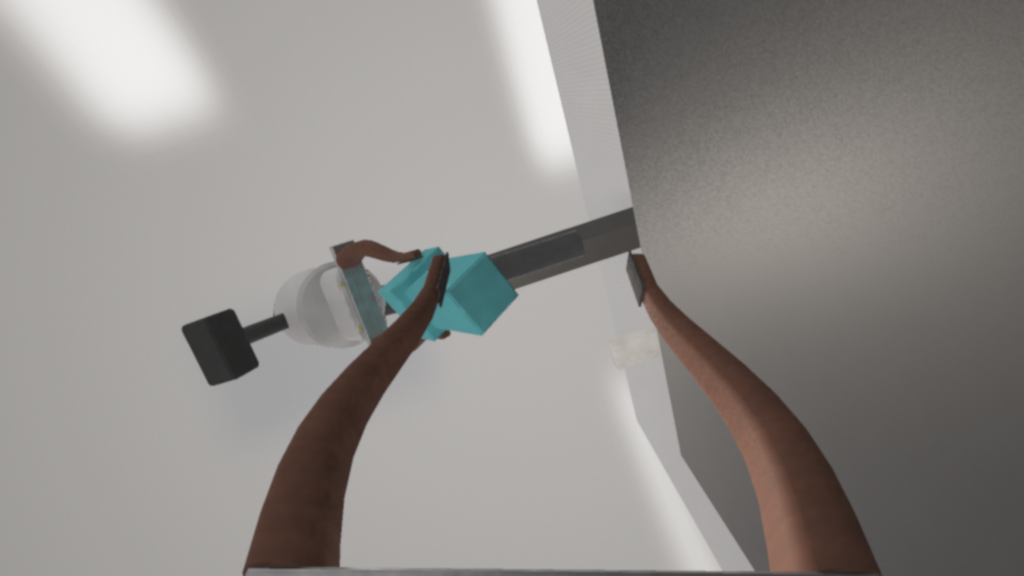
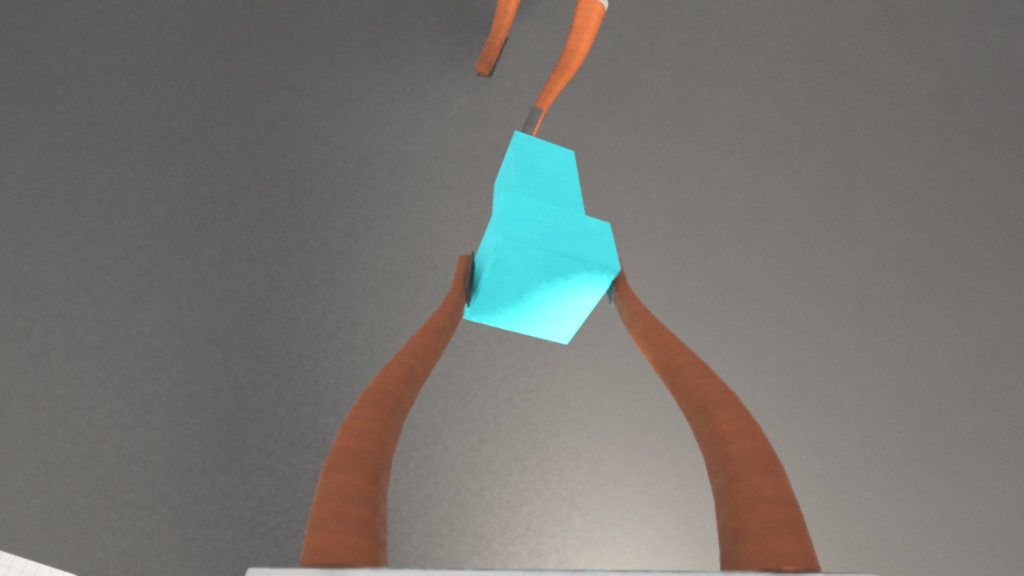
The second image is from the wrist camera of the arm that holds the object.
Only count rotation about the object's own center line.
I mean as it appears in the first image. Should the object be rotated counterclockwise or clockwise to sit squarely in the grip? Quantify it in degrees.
clockwise, 21°
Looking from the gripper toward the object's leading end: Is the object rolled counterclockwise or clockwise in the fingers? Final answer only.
clockwise
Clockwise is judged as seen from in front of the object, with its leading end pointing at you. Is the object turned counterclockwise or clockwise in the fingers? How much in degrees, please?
counterclockwise, 21°
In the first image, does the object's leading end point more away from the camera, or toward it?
toward
